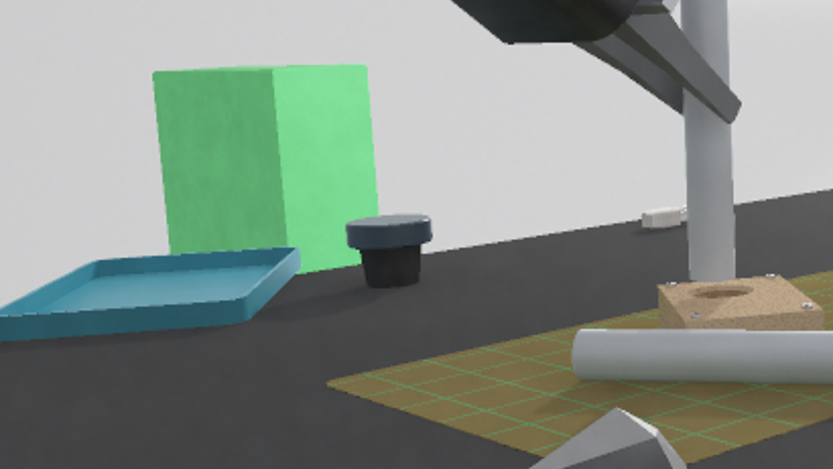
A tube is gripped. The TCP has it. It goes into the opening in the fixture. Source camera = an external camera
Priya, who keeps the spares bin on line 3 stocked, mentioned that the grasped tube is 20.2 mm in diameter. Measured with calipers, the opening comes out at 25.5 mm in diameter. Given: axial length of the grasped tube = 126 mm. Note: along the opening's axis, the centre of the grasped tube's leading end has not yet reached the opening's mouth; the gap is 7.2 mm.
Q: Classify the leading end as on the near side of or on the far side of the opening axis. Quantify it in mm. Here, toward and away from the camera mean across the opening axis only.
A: Can't tell exactly from this view: probably between 7.0 mm to the near side and 13.0 mm to the far side. I'd look again from closer, or from another side.
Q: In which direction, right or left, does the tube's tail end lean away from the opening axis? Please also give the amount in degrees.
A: right, 1°
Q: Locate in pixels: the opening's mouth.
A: (721, 291)
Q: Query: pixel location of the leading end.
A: (712, 277)
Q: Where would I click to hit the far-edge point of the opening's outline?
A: (720, 286)
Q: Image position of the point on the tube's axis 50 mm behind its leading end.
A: (709, 163)
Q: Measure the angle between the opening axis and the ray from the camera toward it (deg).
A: 79°
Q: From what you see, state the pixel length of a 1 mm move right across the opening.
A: 2.3
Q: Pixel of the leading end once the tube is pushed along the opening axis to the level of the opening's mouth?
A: (713, 293)
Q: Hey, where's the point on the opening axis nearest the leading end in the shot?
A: (720, 275)
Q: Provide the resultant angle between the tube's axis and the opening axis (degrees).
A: 2°
